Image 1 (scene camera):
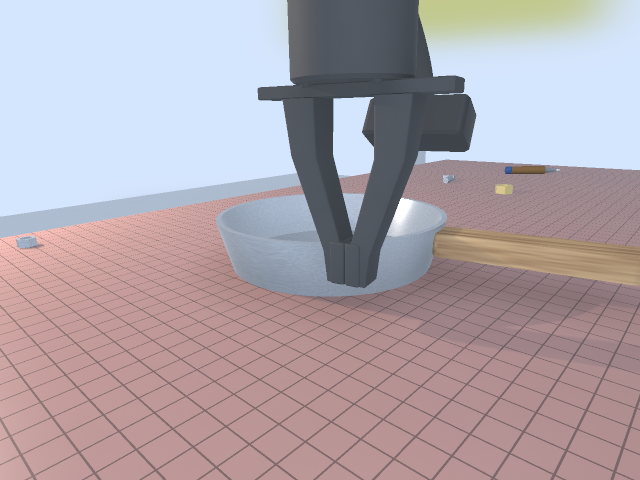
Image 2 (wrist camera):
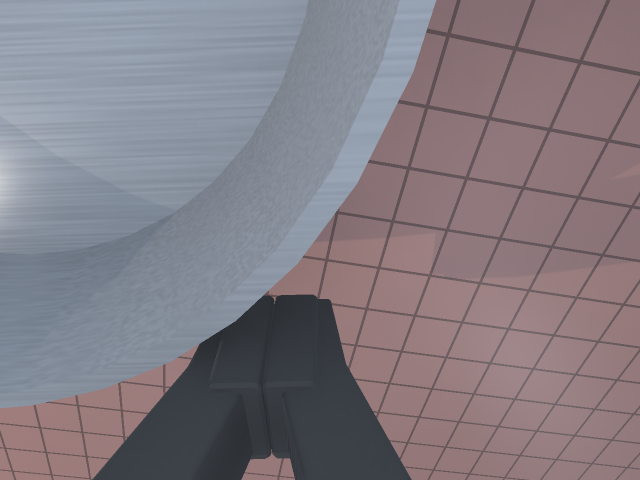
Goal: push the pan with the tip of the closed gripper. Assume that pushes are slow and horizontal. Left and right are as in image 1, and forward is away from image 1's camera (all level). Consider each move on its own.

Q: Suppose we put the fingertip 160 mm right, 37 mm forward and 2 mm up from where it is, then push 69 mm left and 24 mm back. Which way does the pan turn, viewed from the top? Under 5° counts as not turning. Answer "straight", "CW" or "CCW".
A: CW

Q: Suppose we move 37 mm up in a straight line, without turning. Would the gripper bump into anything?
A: No

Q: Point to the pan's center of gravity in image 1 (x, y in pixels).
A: (340, 245)
